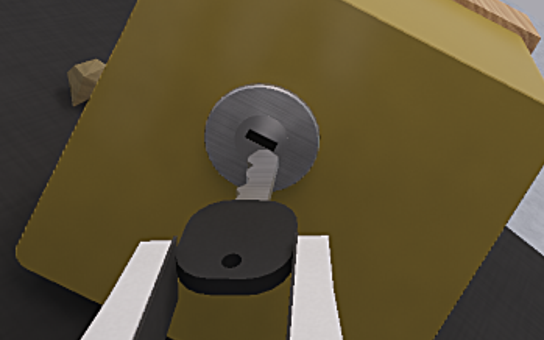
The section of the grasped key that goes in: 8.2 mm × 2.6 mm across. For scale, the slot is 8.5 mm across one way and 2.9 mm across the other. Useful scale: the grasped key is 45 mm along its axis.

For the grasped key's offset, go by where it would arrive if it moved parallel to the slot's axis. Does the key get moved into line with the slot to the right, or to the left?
left
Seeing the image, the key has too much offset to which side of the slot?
The right
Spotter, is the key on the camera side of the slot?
No
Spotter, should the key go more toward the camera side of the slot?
Yes
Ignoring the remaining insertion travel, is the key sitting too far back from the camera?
Yes.
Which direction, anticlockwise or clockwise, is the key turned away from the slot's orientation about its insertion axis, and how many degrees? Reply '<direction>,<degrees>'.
anticlockwise,28.4
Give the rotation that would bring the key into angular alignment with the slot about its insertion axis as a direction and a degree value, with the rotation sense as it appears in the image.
clockwise 28.4 deg
